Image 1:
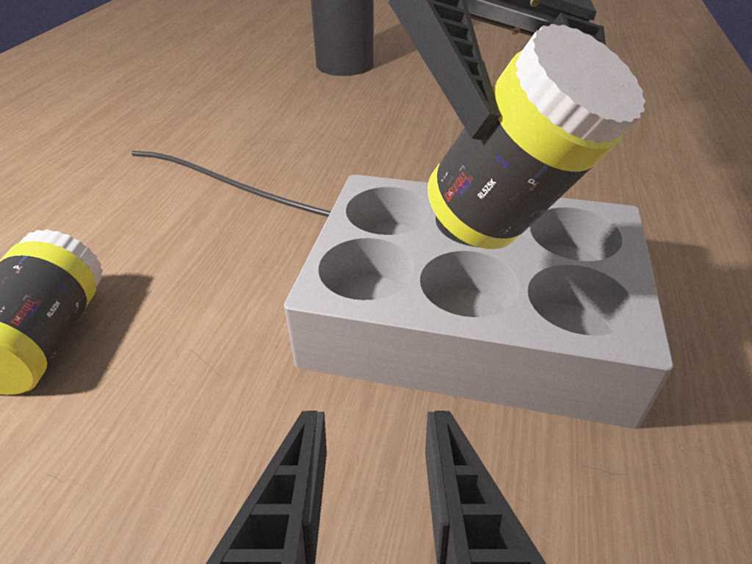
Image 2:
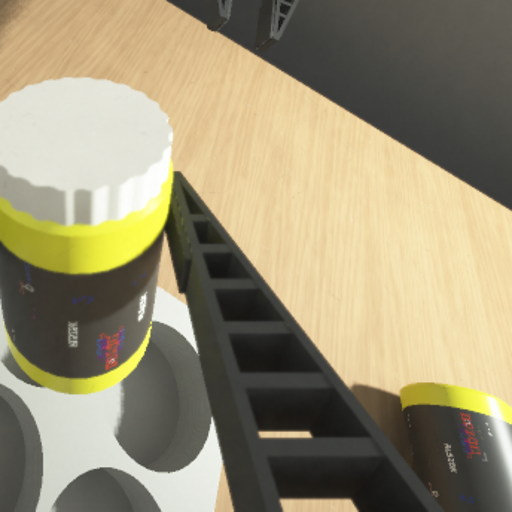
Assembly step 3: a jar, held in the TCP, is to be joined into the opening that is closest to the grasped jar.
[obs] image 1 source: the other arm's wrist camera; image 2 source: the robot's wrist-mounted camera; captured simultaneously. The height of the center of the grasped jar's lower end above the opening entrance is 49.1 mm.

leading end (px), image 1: [473, 206]
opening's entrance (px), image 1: [469, 281]
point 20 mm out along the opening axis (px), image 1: [472, 256]
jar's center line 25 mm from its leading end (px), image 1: [498, 177]
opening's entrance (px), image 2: [48, 314]
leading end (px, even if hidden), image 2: [77, 314]
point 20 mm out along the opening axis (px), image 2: [59, 306]
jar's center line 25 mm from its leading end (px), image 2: [77, 274]
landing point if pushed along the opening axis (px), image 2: [46, 333]
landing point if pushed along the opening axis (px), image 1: [465, 272]

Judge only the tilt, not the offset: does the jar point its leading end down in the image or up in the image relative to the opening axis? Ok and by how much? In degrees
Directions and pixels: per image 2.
21 degrees down

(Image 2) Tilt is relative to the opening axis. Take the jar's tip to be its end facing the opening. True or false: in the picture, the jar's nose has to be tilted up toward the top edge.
True

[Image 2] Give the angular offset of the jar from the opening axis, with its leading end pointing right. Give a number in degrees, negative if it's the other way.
17

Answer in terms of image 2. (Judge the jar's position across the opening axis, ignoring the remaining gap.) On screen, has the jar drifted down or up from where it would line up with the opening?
Down

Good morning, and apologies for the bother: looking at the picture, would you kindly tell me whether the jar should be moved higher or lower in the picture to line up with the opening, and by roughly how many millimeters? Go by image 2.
Higher, by 8 mm

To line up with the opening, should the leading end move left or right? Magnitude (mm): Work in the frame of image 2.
1 mm right
